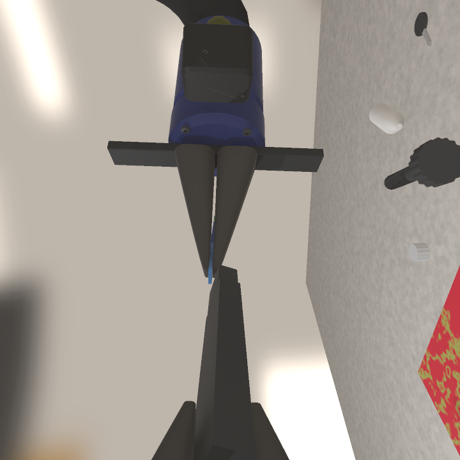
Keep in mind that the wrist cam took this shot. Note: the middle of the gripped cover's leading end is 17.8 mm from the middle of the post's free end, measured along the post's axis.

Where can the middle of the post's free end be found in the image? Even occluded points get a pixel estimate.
(210, 276)
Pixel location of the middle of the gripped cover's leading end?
(223, 282)
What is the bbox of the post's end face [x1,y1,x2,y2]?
[208, 269, 211, 283]
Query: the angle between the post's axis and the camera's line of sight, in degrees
23.0°
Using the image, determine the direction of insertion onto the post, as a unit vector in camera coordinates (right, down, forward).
[-0.01, -0.26, 0.96]
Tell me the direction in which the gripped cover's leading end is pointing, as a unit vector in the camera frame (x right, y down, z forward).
[-0.01, -0.26, 0.96]
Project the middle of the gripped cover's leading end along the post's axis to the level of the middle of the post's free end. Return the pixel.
(223, 266)
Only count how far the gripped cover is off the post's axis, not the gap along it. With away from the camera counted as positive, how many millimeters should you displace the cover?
5 mm
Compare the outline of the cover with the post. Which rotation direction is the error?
Clockwise
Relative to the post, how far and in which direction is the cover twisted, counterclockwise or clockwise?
It's twisted 15.5° clockwise.
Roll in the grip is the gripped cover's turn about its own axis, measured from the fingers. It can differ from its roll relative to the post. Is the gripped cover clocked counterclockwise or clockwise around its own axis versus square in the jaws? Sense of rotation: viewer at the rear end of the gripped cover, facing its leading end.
Clockwise
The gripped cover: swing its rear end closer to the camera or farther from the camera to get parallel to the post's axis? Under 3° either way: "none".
none
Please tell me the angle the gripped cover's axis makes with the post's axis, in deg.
0.0°
